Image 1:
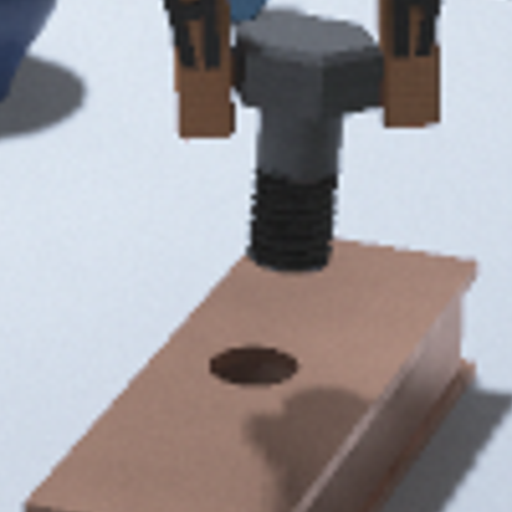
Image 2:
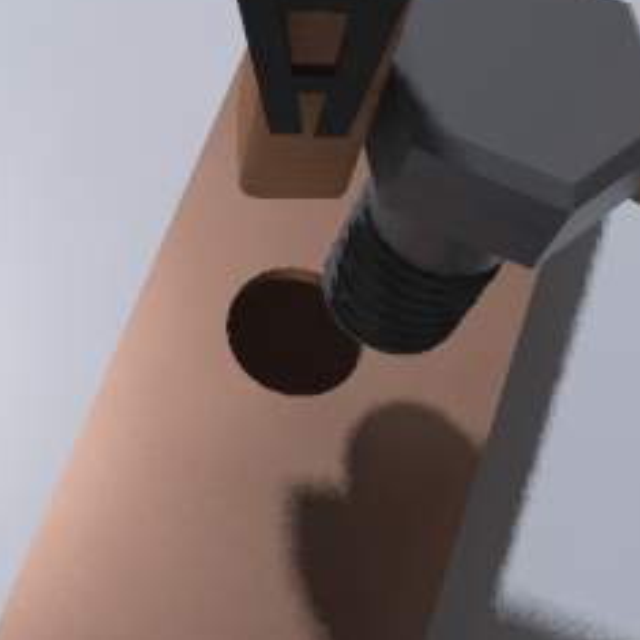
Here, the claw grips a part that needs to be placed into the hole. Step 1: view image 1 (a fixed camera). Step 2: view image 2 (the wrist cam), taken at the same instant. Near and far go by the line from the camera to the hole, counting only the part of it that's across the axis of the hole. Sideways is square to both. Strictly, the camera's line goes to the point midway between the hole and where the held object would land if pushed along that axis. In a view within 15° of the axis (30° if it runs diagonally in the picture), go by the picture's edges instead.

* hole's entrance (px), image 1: (254, 366)
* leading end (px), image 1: (288, 259)
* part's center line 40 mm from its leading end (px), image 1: (307, 52)
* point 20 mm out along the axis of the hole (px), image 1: (254, 269)
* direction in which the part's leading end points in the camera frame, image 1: [-0.05, 0.94, 0.34]
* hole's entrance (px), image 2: (295, 330)
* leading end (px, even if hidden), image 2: (390, 292)
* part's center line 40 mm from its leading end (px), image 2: (518, 85)
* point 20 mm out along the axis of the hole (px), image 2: (325, 262)
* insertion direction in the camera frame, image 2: [-0.06, 0.49, 0.87]
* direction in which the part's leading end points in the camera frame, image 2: [-0.14, 0.55, 0.82]
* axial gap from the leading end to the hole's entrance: 24.7 mm
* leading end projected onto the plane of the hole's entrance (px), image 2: (346, 375)
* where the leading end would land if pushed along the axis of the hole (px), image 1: (287, 379)

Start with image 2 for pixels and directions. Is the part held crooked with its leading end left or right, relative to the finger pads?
left

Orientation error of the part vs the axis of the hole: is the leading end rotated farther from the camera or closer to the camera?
closer

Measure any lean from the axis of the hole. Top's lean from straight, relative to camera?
6° away from the camera.

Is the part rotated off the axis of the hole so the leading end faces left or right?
left

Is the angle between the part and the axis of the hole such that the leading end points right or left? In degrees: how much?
left, 2 degrees

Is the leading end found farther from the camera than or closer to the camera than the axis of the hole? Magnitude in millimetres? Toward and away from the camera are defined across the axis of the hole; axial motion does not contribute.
closer, 2.3 mm

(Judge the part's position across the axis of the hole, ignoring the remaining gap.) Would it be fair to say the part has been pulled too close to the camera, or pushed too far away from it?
pulled

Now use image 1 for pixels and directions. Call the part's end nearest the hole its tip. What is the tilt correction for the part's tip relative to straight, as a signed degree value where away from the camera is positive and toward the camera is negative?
+4°
